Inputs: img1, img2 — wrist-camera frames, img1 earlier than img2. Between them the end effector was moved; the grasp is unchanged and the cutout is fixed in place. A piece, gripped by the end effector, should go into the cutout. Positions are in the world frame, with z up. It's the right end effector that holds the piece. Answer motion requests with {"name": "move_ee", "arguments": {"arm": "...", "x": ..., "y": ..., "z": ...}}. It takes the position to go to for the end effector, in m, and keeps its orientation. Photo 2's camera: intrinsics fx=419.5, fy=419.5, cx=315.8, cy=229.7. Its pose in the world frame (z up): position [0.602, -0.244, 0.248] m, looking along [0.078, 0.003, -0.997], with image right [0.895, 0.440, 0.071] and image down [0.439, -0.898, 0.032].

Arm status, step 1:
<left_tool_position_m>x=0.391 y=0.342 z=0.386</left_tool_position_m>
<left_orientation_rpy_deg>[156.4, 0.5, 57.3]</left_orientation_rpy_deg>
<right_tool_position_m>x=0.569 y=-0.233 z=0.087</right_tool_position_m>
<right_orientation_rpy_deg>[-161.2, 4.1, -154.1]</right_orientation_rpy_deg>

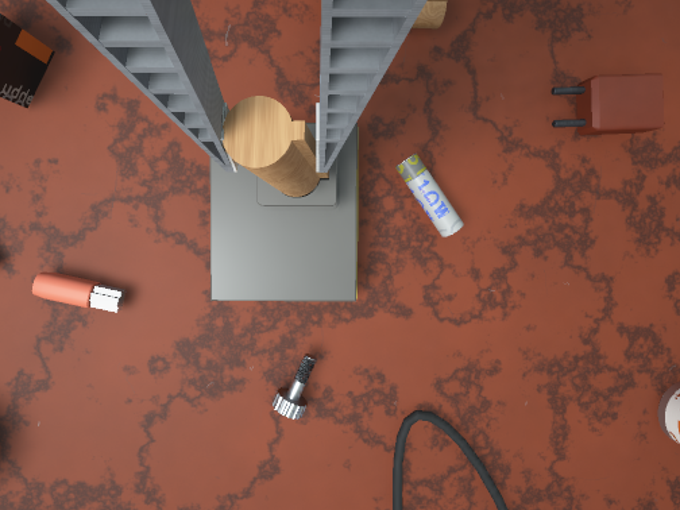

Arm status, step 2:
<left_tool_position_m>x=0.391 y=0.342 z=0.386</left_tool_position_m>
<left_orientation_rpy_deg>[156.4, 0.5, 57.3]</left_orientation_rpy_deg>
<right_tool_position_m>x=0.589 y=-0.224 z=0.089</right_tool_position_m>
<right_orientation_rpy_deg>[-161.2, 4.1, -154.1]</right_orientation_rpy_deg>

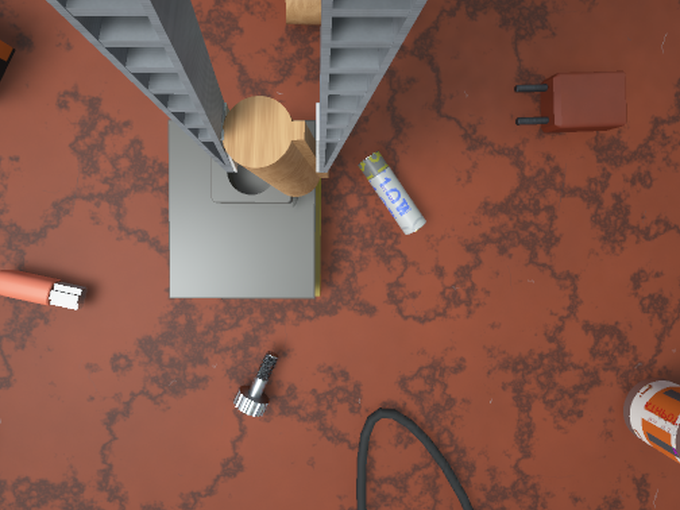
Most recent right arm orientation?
[-161.2, 4.1, -154.1]
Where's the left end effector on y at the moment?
0.342 m
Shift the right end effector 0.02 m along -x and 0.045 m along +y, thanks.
{"name": "move_ee", "arguments": {"arm": "right", "x": 0.569, "y": -0.179, "z": 0.089}}
